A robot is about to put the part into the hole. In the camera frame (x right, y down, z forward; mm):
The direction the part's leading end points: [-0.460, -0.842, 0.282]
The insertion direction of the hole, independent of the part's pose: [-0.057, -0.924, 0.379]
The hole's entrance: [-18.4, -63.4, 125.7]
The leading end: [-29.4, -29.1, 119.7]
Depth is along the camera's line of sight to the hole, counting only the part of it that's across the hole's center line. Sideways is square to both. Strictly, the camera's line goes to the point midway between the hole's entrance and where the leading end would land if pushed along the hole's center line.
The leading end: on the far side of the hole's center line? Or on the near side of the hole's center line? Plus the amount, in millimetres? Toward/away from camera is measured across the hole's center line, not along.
far side, 10 mm
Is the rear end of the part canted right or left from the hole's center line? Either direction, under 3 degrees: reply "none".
right
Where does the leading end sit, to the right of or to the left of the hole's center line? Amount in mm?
left, 11 mm
